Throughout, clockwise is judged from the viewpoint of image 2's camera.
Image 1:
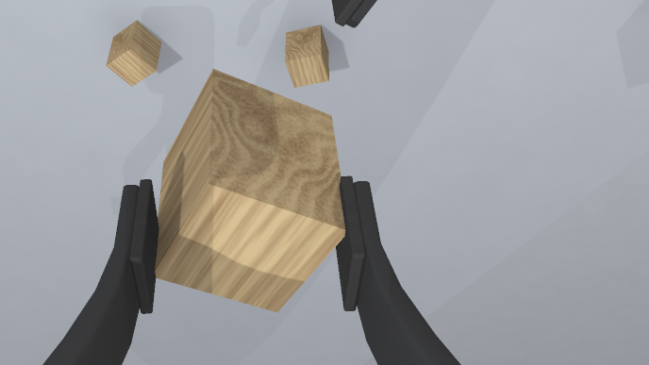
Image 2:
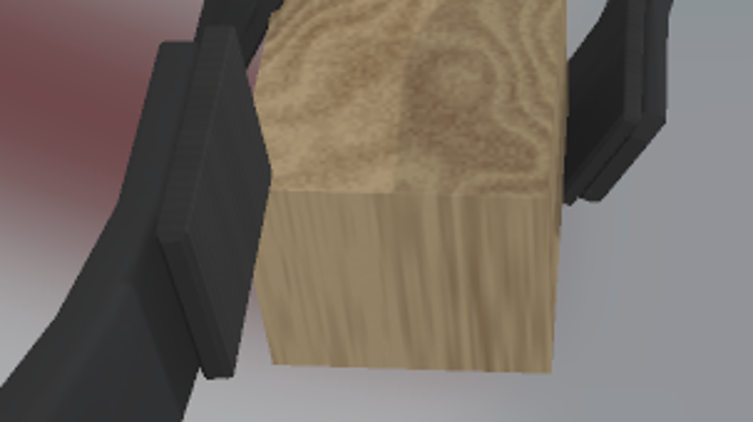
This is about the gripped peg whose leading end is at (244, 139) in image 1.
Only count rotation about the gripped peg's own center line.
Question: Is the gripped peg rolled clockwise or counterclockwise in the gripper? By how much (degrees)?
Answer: counterclockwise, 27°

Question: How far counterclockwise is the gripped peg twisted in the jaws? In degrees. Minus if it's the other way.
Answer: 27
